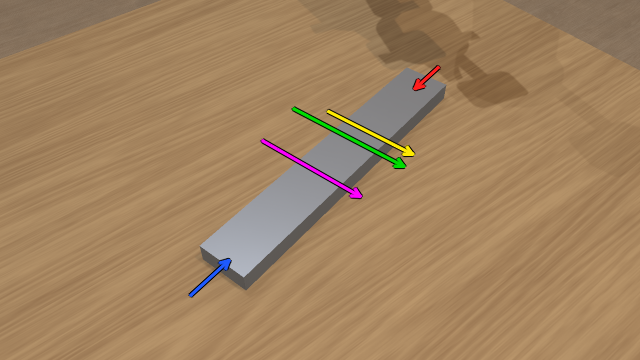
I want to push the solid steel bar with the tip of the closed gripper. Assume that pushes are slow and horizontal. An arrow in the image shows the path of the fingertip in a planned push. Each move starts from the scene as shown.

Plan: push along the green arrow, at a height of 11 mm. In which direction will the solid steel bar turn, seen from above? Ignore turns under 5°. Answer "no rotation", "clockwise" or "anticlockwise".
clockwise

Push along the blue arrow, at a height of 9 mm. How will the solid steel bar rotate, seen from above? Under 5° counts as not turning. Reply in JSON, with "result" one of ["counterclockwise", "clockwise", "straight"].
{"result": "straight"}

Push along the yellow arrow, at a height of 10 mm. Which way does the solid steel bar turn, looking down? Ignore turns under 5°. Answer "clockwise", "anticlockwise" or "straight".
clockwise
